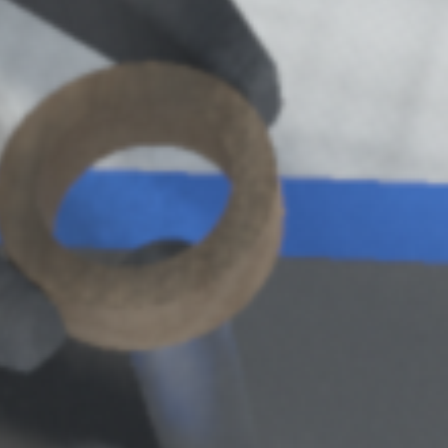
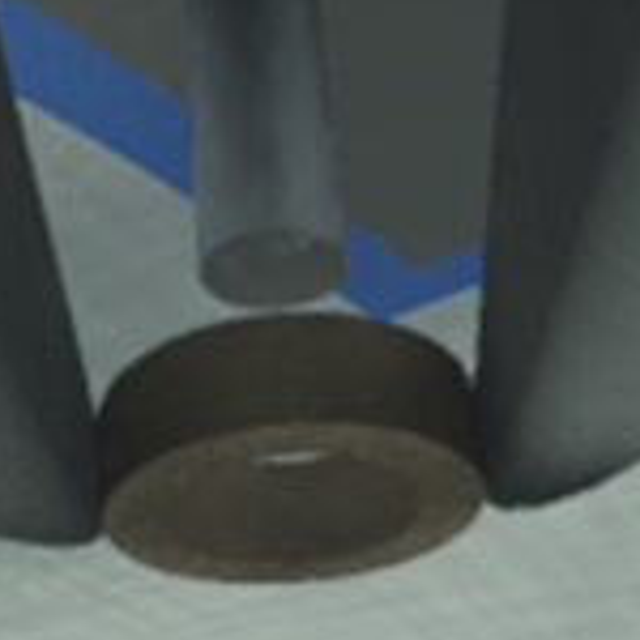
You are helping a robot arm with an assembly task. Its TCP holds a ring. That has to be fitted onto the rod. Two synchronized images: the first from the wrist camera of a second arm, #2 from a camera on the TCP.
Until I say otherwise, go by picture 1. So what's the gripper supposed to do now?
It's lined up and straight, so push it straight on.

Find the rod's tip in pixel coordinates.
[165, 286]

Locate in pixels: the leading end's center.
[147, 225]

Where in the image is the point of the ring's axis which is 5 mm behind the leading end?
[139, 197]

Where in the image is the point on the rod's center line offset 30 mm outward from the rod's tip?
[117, 108]

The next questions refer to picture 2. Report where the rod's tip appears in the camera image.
[273, 270]

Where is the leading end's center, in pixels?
[285, 405]

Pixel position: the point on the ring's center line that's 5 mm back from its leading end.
[291, 474]

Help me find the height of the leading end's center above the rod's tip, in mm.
10.8 mm

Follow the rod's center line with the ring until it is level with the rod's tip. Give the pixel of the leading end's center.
[274, 268]

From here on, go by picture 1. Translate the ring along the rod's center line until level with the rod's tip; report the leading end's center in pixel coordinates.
[163, 284]
